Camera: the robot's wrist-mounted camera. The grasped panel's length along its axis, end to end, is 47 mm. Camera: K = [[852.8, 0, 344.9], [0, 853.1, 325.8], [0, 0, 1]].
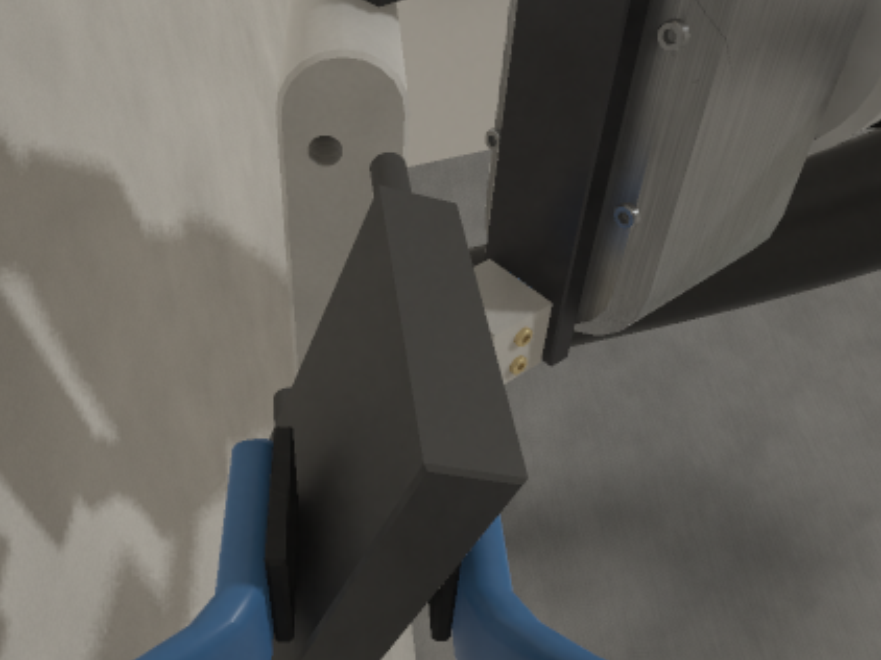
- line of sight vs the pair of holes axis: 39.2°
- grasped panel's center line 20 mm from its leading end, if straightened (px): [330, 406]

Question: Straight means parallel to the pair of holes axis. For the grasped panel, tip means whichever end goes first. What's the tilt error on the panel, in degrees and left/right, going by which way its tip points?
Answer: 3.7° left

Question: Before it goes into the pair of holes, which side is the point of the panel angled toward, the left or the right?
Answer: It's angled toward the left.
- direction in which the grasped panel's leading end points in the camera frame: [-0.07, -0.71, 0.70]
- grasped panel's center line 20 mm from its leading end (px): [341, 412]

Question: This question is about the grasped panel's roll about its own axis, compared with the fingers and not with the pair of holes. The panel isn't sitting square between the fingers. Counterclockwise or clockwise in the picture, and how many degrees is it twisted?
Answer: Clockwise, 19.0°

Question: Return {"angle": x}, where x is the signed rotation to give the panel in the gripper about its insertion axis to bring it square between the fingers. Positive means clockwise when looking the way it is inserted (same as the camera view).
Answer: {"angle": -19.0}
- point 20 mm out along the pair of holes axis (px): [327, 382]
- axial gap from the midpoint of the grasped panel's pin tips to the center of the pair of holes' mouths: 8 mm
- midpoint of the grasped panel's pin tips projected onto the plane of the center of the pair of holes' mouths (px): [332, 255]
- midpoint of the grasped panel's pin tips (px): [331, 293]

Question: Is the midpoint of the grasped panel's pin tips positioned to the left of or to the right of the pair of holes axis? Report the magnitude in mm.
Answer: 0 mm

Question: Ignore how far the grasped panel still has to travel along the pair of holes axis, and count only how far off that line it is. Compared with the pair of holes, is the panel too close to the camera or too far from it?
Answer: Too close
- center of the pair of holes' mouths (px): [328, 280]

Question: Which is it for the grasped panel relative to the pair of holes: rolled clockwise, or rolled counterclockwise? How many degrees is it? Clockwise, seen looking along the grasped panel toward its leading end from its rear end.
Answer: 19.0° clockwise

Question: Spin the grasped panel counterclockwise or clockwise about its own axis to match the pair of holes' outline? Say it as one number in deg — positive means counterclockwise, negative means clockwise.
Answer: 19.0

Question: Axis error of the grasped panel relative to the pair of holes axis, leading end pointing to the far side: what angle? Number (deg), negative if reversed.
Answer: -3.0

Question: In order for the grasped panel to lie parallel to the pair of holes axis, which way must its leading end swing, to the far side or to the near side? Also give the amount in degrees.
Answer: 3.0° to the far side
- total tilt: 4.7°
